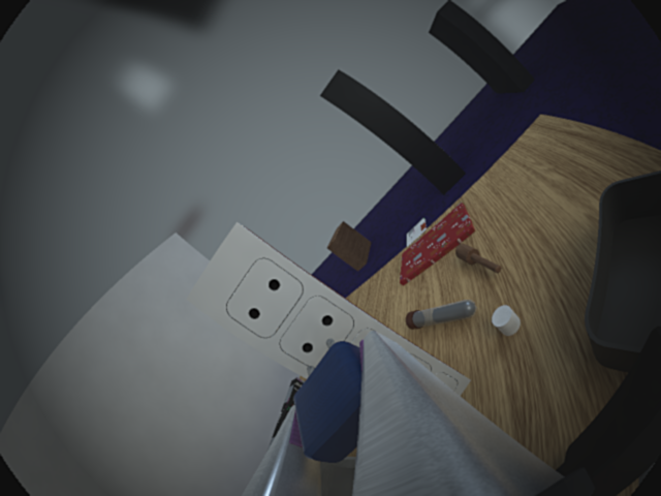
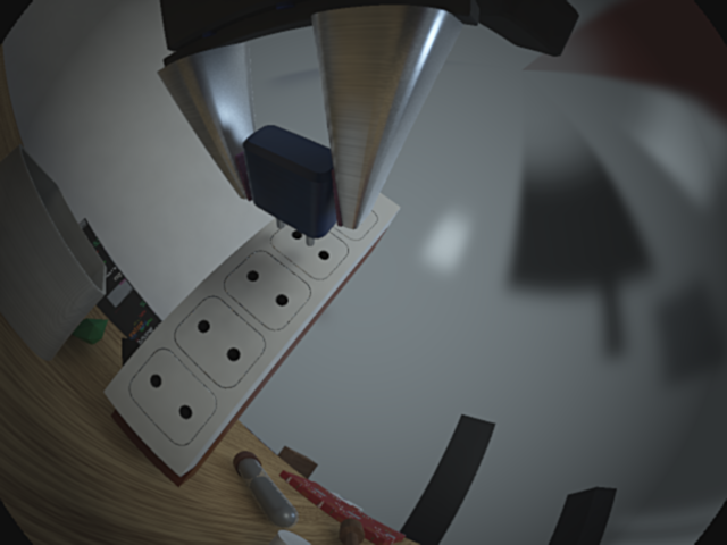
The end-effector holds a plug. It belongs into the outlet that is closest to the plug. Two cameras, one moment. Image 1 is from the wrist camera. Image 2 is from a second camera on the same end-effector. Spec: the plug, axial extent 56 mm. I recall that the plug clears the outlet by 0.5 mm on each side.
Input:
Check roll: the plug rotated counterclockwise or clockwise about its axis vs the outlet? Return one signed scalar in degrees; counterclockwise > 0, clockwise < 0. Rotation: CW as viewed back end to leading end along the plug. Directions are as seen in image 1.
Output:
4
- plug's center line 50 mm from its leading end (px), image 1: [347, 424]

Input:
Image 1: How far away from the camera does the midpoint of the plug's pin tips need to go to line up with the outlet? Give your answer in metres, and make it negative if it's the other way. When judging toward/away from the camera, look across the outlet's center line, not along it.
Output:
-0.0087
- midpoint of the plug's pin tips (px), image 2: [295, 234]
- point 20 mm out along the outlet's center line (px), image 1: [323, 348]
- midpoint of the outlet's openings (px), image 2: [310, 244]
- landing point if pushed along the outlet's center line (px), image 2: [293, 243]
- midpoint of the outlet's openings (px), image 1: [317, 334]
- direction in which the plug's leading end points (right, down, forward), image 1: [-0.23, -0.12, 0.97]
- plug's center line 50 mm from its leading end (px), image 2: [292, 157]
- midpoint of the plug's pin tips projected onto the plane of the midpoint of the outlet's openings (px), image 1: [317, 349]

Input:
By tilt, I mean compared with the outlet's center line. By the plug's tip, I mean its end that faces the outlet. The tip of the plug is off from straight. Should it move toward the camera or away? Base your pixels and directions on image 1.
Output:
away

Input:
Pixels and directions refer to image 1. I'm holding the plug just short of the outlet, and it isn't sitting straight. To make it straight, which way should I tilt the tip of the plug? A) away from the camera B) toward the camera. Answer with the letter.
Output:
A
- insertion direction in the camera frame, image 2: [-0.32, 0.47, 0.82]
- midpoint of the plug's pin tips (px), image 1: [320, 355]
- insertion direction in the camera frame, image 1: [-0.19, 0.02, 0.98]
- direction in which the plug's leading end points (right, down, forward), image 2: [-0.18, 0.45, 0.88]
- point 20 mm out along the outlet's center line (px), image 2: [316, 221]
